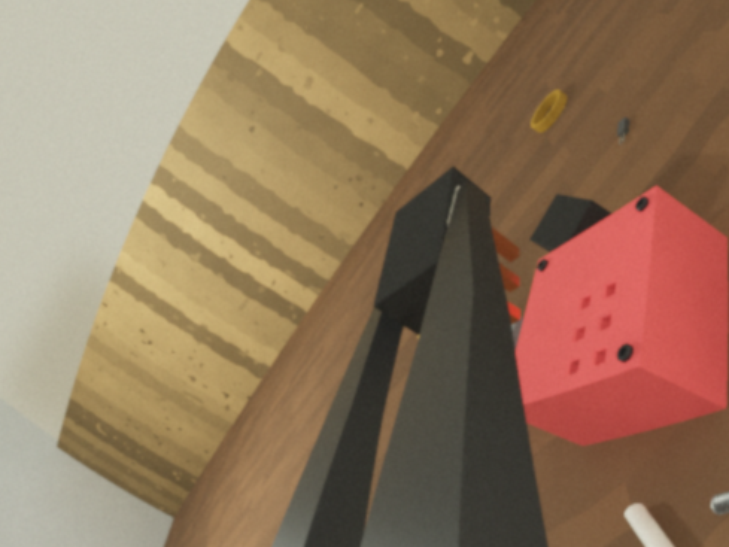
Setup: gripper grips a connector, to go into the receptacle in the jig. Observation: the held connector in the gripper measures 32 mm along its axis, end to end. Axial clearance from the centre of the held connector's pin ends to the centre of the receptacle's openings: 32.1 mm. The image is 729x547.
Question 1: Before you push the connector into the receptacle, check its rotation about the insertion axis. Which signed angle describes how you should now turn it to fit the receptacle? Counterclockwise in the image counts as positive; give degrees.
-16°
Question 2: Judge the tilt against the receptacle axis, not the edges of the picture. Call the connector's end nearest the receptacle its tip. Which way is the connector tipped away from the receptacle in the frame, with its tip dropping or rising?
dropping
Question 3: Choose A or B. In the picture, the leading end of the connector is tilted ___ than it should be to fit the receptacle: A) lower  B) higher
A
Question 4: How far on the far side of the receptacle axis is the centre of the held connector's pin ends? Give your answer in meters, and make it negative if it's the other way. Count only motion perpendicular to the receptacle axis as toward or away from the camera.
-0.001
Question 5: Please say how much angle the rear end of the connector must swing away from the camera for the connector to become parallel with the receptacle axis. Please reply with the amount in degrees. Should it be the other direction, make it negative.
9
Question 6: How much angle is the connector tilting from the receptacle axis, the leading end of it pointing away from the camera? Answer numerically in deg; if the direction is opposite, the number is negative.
9
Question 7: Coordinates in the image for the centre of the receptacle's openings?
(591, 327)
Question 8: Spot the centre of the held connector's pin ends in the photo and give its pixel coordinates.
(499, 294)
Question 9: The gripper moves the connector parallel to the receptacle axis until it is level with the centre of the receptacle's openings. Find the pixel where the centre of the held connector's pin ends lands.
(584, 341)
